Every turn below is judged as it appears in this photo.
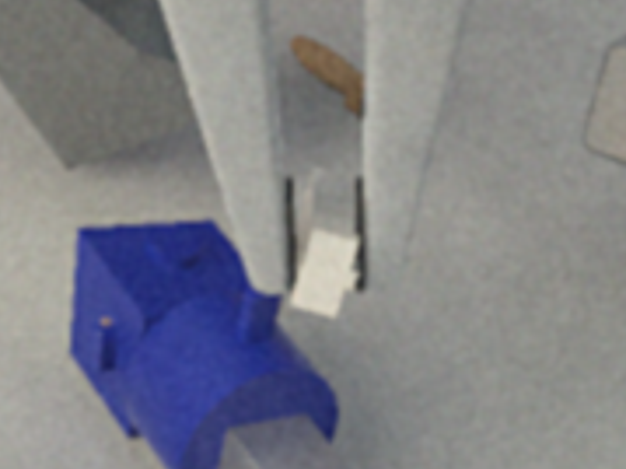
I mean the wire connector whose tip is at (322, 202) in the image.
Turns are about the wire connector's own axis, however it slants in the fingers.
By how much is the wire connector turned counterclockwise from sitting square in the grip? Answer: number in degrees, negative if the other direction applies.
-18
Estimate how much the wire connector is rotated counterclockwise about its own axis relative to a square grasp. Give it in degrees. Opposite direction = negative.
-18
